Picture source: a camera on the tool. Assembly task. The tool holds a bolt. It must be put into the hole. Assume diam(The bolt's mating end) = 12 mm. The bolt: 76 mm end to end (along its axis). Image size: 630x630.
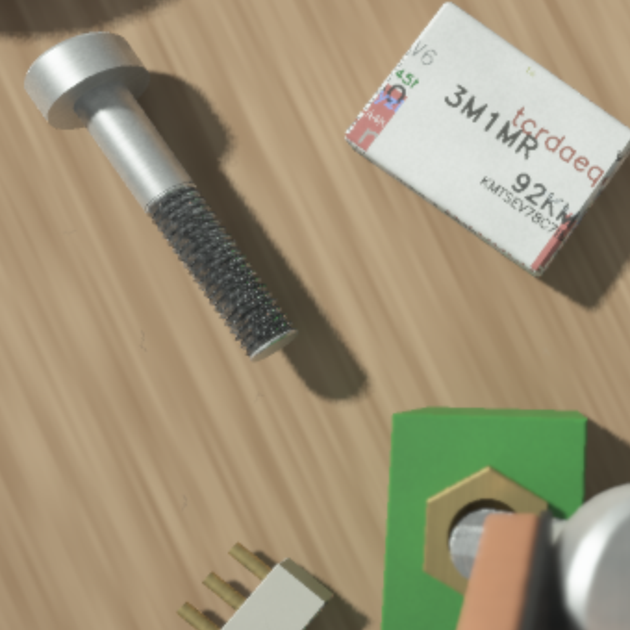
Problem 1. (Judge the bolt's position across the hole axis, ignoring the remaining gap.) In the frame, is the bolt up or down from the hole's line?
It's down from the line in the frame.
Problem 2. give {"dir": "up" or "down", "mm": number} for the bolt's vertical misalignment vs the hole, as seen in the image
{"dir": "down", "mm": 1}
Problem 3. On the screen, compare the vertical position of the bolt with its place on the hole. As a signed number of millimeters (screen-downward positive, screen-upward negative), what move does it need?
-1 mm
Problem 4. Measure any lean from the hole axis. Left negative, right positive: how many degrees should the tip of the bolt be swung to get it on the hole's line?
18°
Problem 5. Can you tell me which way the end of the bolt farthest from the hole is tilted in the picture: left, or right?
Right
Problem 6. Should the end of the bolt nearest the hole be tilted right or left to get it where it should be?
right
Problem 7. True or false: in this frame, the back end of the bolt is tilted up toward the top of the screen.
True
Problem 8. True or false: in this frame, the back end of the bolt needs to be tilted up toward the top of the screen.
False
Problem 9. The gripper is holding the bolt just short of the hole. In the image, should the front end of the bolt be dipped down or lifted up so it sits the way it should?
up
